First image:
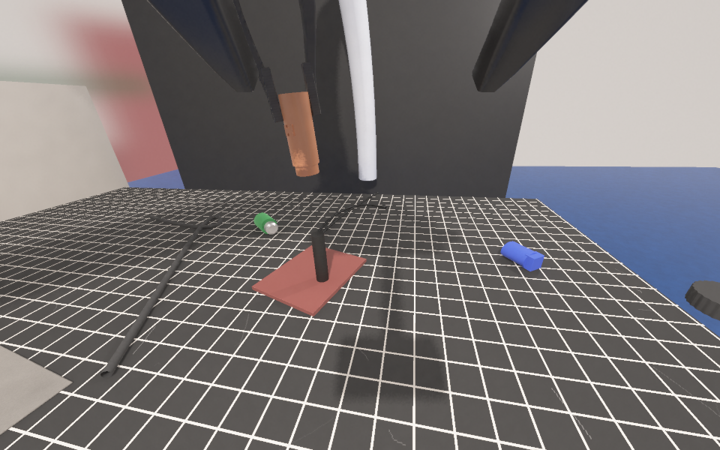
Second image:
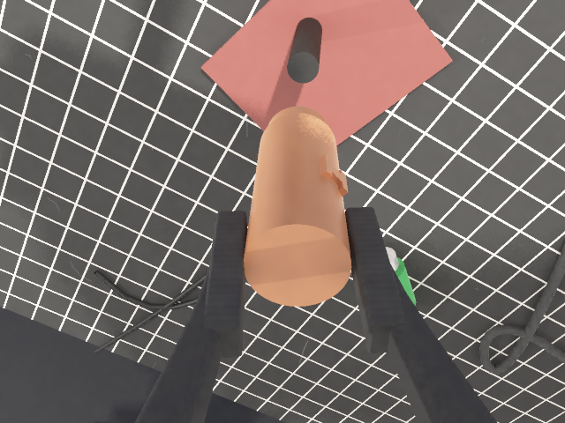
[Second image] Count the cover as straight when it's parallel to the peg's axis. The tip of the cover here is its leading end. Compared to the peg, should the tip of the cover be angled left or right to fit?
Right.
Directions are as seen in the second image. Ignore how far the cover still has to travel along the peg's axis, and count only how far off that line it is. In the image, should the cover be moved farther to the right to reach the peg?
No
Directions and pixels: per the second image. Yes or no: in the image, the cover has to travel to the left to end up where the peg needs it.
Yes
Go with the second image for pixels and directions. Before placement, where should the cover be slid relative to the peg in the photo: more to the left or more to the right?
It should be slid more to the left.
